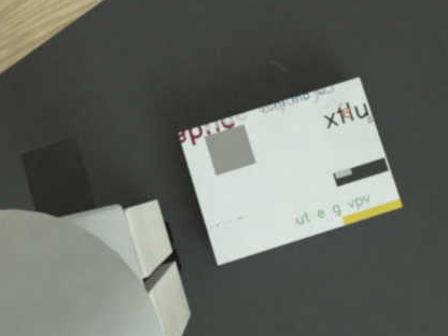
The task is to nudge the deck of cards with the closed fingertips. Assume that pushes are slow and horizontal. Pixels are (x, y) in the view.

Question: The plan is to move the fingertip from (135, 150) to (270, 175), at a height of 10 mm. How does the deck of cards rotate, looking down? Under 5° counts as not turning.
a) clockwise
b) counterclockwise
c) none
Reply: c
